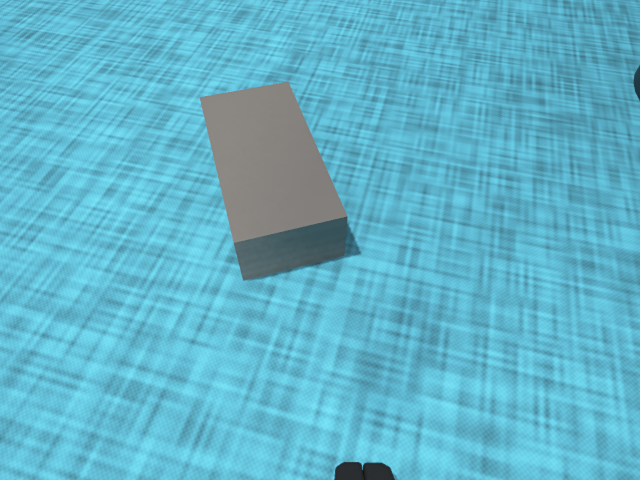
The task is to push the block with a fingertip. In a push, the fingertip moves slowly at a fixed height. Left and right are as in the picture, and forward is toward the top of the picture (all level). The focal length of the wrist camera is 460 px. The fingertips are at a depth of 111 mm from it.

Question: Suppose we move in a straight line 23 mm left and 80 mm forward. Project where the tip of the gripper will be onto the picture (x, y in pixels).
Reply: [283, 214]

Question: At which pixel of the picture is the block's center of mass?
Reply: [267, 171]

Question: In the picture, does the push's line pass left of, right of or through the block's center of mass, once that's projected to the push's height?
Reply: Through it

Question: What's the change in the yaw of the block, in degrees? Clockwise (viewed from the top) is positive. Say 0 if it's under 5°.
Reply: 0
